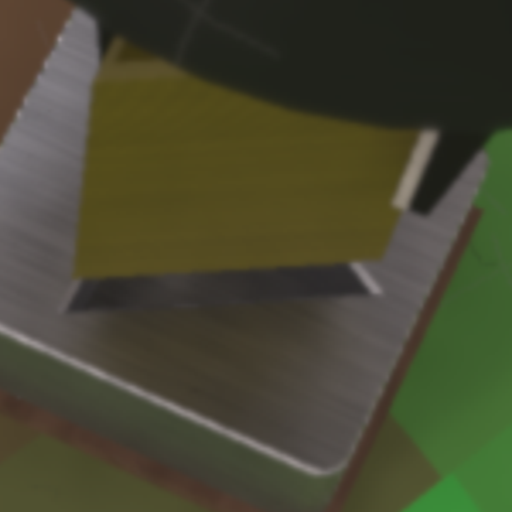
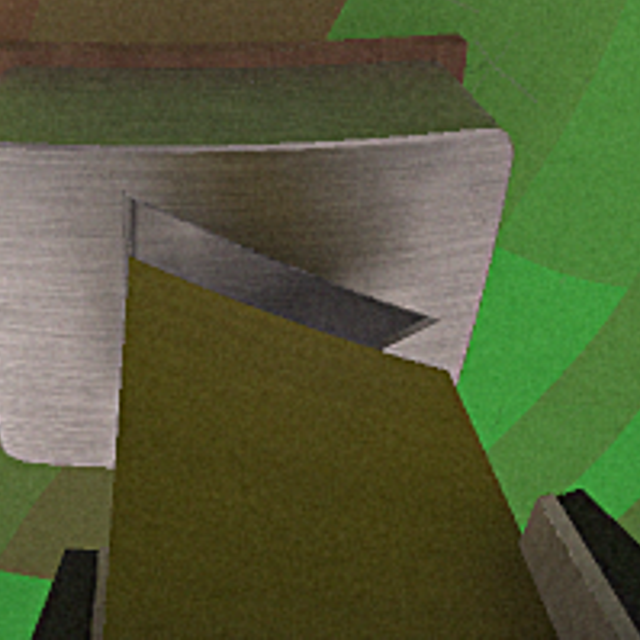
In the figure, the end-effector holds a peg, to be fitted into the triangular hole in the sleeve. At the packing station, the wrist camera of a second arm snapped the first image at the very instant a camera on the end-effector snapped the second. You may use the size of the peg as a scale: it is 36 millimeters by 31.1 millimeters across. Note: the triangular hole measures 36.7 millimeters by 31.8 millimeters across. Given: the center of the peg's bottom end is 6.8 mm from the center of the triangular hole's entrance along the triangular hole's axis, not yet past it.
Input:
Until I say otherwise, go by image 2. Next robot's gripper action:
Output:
It's lined up and straight, so guide it straight in.
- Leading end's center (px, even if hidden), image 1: [217, 193]
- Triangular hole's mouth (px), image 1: [211, 218]
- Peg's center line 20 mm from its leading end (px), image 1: [236, 111]
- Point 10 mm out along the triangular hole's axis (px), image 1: [219, 181]
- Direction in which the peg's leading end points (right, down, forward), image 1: [0.03, 0.31, 0.95]
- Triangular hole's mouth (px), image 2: [235, 339]
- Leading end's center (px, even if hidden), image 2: [241, 384]
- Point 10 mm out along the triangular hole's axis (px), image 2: [243, 406]
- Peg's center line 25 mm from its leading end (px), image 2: [267, 599]
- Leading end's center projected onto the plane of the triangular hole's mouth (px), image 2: [236, 339]
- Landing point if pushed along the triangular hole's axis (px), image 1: [211, 219]
